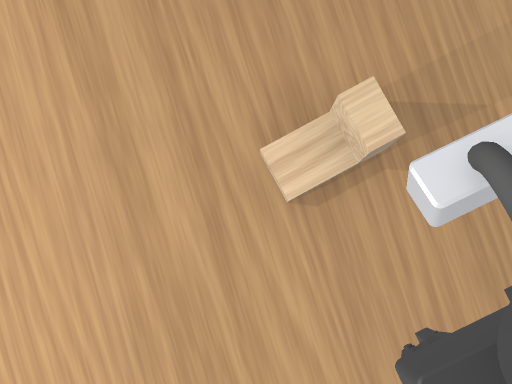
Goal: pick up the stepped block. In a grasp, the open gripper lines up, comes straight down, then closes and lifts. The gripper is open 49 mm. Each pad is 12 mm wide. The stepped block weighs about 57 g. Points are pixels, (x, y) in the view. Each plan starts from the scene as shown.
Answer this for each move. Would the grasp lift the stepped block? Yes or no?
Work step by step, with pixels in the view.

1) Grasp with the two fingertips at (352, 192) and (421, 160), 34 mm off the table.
Way in: clear.
Between the pads: nothing. They close 11 mm to the side of it.
Answer: No

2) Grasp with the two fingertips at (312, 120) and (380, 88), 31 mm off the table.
Way in: clear.
The fingers overlap it by 33 mm from their tips.
Width at the pads: 24 mm
Once gripped, the pads press on it head-on.
Weight: about 57 g
Center of mass: (343, 136), 22 mm horizontally from the middle of where it's gripped
The pads can hold that.
Answer: Yes
